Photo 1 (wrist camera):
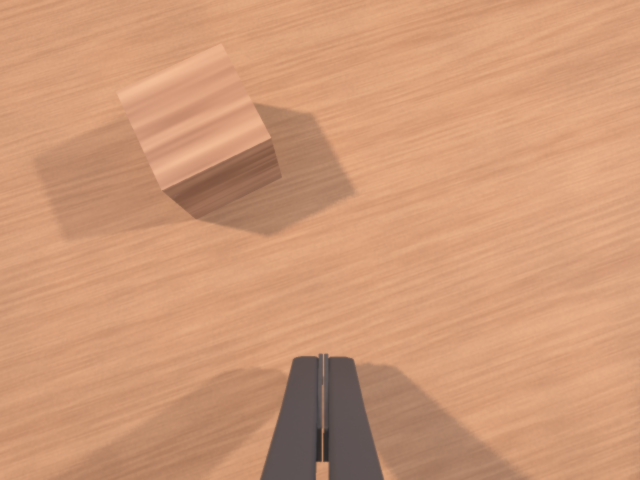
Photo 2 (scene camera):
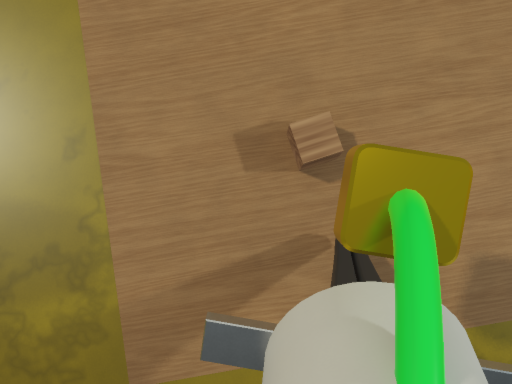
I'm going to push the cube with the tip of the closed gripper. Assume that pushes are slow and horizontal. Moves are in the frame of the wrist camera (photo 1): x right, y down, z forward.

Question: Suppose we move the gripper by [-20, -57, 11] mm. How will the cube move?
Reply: It slides, and turns counterclockwise by about 30° (seen from above).

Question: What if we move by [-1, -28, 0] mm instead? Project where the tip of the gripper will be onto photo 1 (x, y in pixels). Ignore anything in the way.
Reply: [317, 241]
